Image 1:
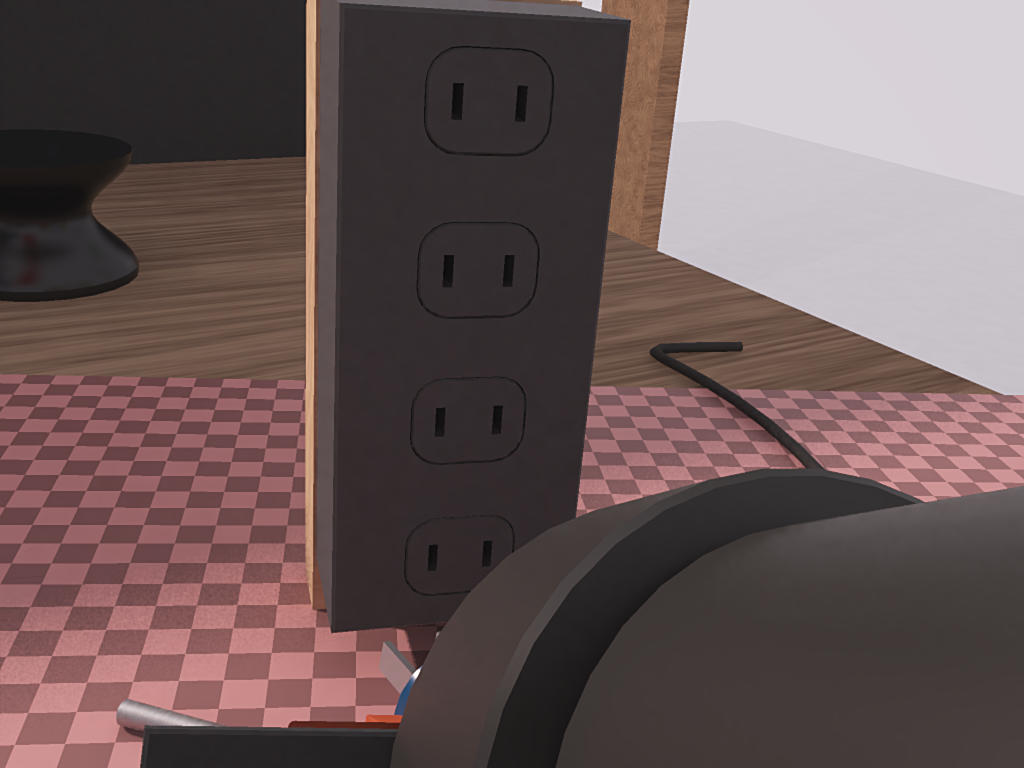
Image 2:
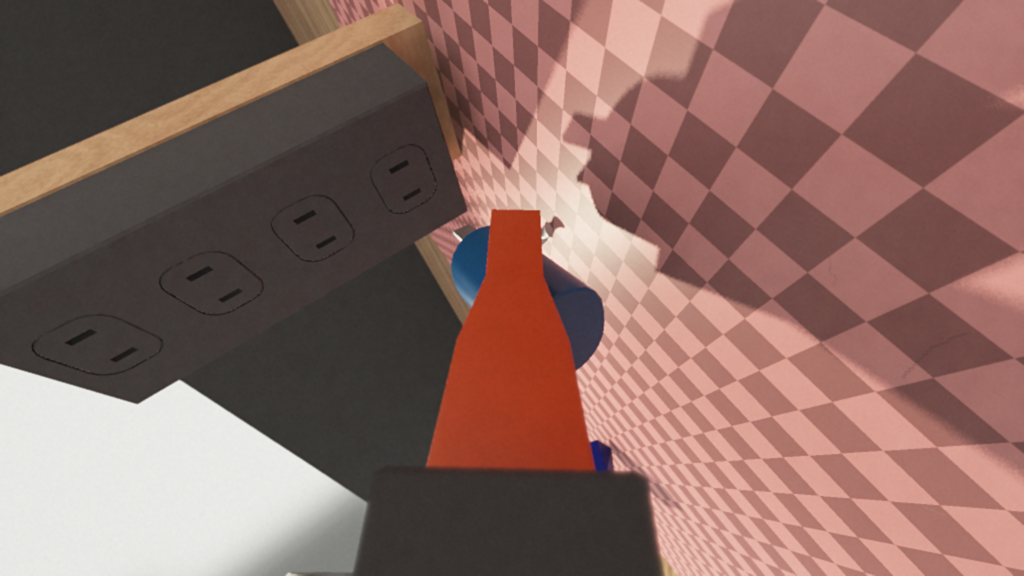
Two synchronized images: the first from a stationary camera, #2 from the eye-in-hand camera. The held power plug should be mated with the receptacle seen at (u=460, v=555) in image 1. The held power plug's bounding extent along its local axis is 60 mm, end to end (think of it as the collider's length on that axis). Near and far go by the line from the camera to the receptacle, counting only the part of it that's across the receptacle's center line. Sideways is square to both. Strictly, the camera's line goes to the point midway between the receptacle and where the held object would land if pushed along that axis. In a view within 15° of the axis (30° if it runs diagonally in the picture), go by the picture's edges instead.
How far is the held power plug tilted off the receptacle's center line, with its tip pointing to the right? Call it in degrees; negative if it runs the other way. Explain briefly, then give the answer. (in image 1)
Tip at (410, 648)
10 mm back along its center line: (435, 675)
If it were straight, that would be at (419, 678)
The difference has a component of 15.8 px to the right
At about 5.1 px/mm, that's 15.8 / 5.1 = 3.1 mm
Its back end leans asin(3.1 / 10) = 18° that way, so its tip points to the left
Answer: -18
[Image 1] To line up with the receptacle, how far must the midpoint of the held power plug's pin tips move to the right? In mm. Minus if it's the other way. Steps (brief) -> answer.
Tip at (410, 648), receptacle at (460, 555)
Gap along the axis ≈ 24.9 mm
Pushed straight in, it lands at (390, 582)
Its miss has a component of 74.1 px to the left
Scale that way ≈ 4.44 px/mm
Offset = 74.1 / 4.44 = 16.7 mm
Answer: 16.7
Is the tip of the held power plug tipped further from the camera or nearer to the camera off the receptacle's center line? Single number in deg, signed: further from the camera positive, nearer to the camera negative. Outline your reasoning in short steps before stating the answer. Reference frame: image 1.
Tip at (410, 648)
10 mm back along its center line: (435, 675)
If it were straight, that would be at (419, 678)
The difference has a component of 4.3 px further from the camera
At about 3.98 px/mm, that's 4.3 / 3.98 = 1.1 mm
Its back end leans asin(1.1 / 10) = 6° that way, so its tip points nearer to the camera
Answer: -6
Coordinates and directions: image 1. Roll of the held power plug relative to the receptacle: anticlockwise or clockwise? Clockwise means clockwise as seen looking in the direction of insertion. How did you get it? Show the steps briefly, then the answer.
Across its tip, its midline runs from (380, 654) to (439, 642)
Matched to the receptacle, that would run from (379, 658) to (440, 638)
So it's rolled about 9° clockwise
Answer: Clockwise
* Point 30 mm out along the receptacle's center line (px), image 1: (492, 633)
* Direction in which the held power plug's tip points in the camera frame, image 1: [-0.56, -0.36, 0.75]
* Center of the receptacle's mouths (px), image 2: (405, 181)
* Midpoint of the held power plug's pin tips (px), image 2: (465, 244)
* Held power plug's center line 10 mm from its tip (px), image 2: (477, 255)
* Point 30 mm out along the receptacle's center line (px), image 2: (447, 232)
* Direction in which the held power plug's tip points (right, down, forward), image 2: [-0.49, -0.46, 0.74]
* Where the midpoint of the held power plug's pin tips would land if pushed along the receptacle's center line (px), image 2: (433, 205)
